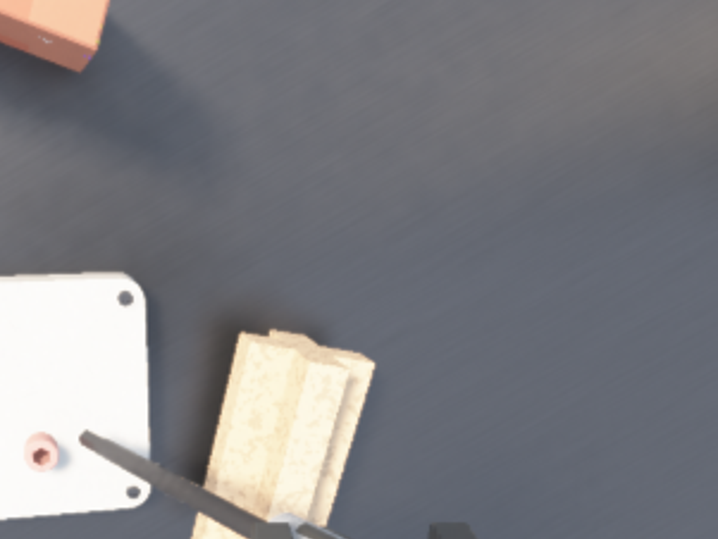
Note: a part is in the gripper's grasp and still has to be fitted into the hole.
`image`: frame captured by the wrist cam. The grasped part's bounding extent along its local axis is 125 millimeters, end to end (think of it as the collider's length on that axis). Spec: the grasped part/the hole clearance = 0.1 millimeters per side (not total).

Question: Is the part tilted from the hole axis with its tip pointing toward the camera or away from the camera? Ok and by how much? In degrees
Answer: Away, 2°
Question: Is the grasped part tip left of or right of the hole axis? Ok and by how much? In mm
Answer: Right, 13.1 mm
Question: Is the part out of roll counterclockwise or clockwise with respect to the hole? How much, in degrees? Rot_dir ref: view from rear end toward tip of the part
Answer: Can't tell exactly from this view: somewhere between 28° clockwise and 4° counterclockwise. A closer look or another angle would help.
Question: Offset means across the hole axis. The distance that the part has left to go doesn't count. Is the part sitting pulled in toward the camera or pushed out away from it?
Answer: Pulled in toward the camera, 6.3 mm.
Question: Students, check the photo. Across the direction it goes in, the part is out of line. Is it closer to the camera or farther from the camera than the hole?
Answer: Closer
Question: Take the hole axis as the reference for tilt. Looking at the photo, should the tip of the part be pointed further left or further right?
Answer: It should be pointed further right.
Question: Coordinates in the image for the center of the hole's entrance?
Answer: (41, 456)
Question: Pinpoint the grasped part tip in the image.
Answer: (86, 437)
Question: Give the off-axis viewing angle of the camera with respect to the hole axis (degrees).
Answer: 22°
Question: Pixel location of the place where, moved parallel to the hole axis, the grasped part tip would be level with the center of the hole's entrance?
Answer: (85, 432)
